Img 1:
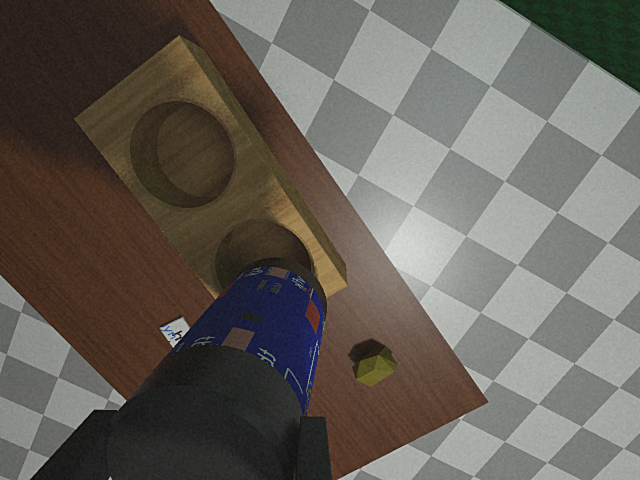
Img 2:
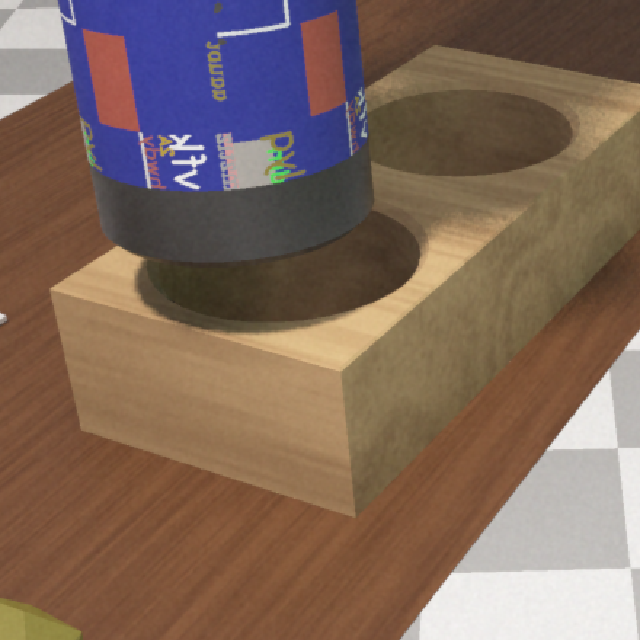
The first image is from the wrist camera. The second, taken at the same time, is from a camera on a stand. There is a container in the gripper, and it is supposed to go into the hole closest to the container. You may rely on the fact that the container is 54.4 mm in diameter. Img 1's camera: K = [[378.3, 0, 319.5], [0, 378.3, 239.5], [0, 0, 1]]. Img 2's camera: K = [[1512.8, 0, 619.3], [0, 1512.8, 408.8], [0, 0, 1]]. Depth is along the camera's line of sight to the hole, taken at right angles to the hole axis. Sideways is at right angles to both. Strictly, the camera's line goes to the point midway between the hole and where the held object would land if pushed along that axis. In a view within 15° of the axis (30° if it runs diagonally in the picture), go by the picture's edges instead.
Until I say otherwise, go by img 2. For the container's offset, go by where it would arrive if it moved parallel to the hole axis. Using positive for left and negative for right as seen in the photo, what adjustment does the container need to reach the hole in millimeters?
-9 mm

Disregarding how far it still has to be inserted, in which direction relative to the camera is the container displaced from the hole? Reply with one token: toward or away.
toward

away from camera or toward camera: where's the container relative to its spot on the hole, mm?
toward camera, 15 mm

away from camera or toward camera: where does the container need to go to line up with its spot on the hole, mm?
away from camera, 15 mm

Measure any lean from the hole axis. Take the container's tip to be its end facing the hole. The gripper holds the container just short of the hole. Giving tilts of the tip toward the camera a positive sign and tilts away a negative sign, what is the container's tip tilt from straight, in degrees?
+4.4°

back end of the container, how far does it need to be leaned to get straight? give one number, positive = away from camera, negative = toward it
-4.4°
